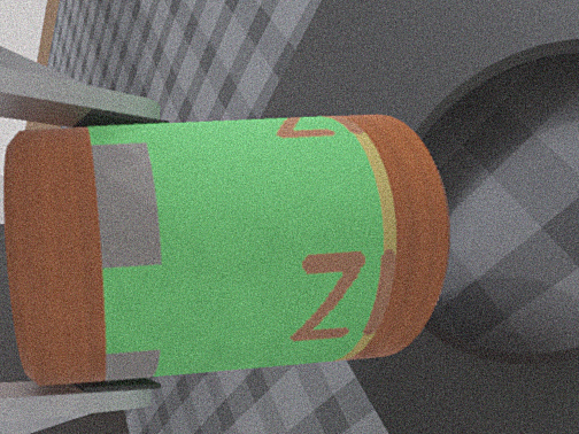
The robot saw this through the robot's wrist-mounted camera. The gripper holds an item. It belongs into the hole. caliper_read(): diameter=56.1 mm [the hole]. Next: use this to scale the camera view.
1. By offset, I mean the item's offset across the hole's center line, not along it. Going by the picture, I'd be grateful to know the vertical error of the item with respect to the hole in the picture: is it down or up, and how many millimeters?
Down, 8.2 mm

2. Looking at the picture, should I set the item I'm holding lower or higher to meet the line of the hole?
higher

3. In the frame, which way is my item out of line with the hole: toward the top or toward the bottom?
bottom

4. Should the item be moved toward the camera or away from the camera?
toward the camera

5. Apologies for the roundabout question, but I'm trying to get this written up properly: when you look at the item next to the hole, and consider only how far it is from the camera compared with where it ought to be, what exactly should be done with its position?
Move it closer to the camera

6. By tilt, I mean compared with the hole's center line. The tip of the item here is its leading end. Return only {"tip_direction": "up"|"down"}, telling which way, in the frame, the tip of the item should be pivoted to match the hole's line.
{"tip_direction": "down"}

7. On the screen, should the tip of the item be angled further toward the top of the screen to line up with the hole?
No

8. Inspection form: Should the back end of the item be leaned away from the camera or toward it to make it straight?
The back end should be leaned 14.0° toward the camera.
